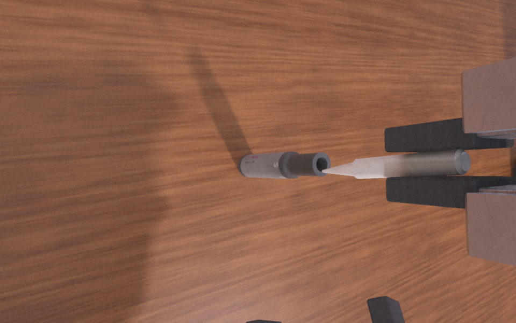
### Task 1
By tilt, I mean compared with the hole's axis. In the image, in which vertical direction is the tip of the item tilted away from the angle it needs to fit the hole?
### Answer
Down
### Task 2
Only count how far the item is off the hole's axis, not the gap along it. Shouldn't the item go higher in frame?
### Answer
Yes
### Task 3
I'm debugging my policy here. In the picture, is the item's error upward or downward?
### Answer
Downward
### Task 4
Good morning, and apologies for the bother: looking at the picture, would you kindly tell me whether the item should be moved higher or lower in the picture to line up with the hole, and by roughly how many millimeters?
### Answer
Higher, by 3.0 mm
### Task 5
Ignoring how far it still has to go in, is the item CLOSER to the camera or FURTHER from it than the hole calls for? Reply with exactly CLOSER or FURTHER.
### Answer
CLOSER
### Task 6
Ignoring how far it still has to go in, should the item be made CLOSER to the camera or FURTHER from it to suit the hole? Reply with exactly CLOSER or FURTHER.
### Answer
FURTHER
